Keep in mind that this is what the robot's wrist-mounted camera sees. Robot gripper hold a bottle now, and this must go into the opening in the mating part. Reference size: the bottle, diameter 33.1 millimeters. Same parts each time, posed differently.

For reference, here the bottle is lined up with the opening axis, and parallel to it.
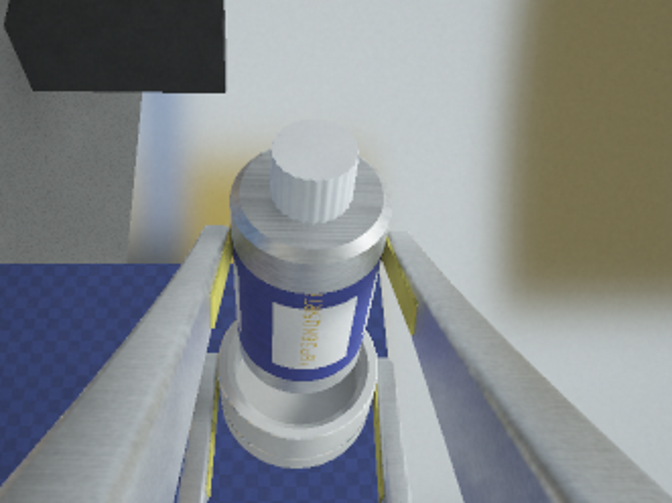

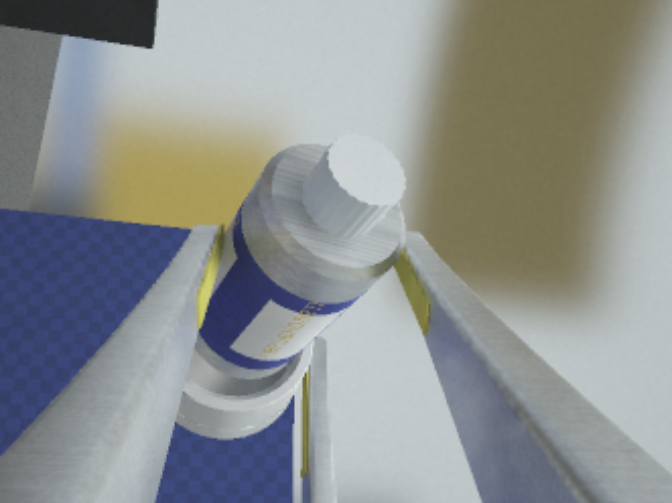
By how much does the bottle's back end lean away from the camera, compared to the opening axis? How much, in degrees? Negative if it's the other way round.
0
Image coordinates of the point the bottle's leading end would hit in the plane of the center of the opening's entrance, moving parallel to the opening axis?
(237, 335)

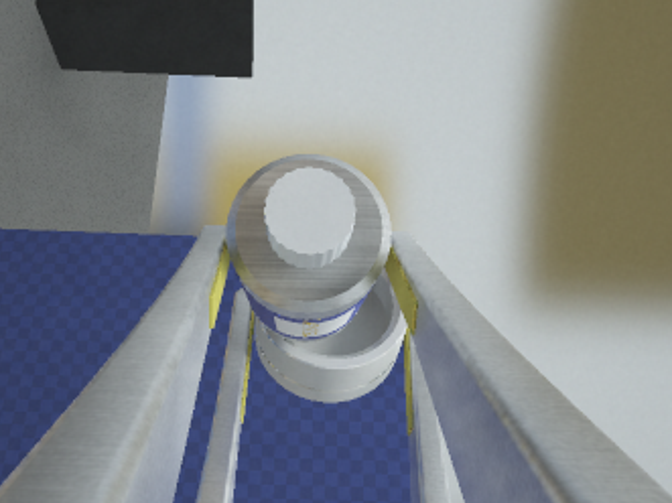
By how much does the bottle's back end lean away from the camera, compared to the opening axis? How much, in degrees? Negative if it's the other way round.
-22
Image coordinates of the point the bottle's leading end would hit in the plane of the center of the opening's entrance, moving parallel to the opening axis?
(303, 296)

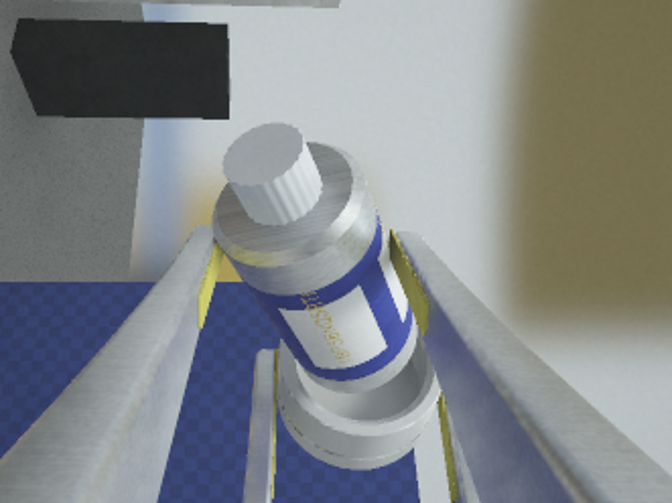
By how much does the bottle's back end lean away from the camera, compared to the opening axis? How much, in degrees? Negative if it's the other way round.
-6
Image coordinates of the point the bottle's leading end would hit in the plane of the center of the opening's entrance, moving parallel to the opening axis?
(354, 352)

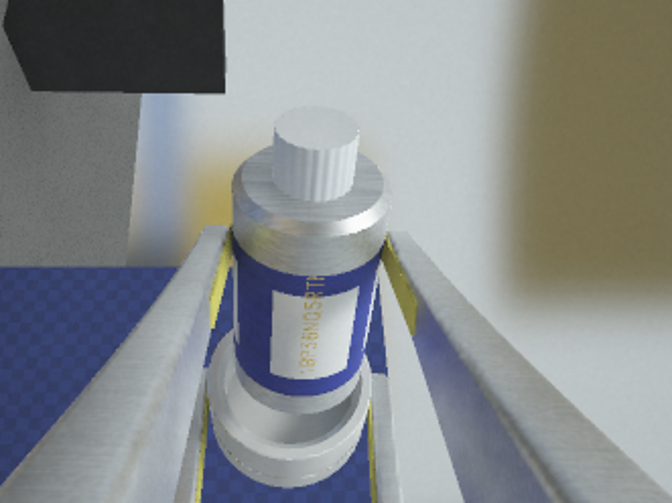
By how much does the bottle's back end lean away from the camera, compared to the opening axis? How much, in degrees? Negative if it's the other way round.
11
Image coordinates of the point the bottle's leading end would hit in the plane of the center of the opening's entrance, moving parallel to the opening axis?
(295, 384)
